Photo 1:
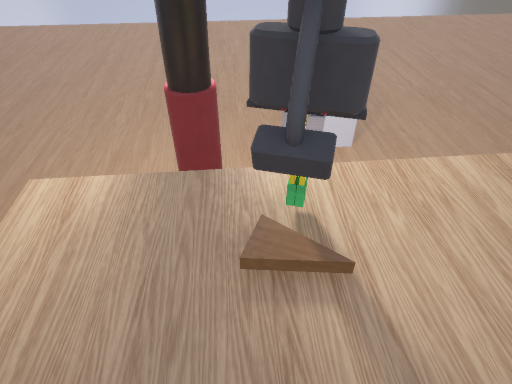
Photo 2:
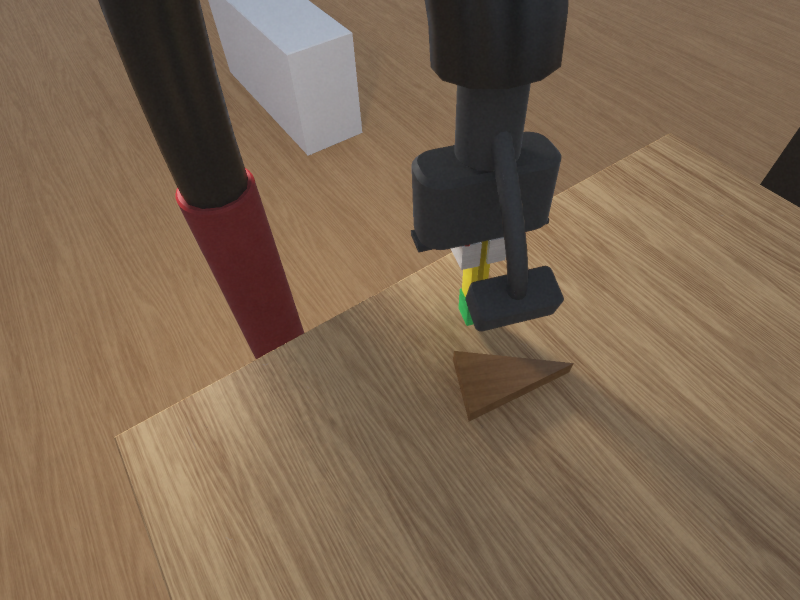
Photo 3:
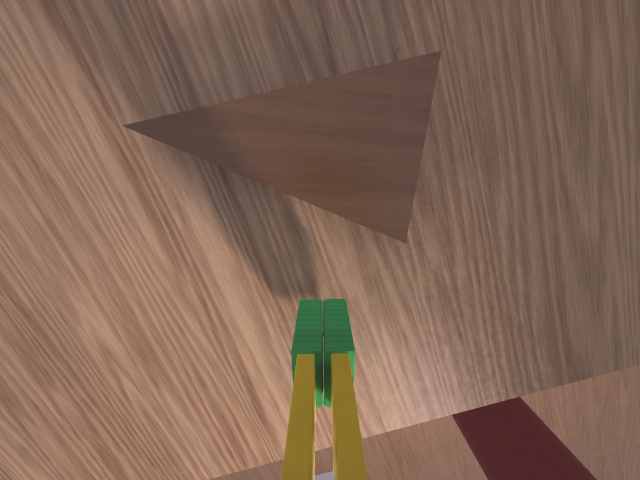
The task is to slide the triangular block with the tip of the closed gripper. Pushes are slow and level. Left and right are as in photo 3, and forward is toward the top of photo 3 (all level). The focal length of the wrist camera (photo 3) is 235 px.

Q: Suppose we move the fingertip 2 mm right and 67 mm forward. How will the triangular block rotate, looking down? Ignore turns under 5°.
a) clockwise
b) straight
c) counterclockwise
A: c

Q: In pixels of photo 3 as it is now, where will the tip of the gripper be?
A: [329, 154]
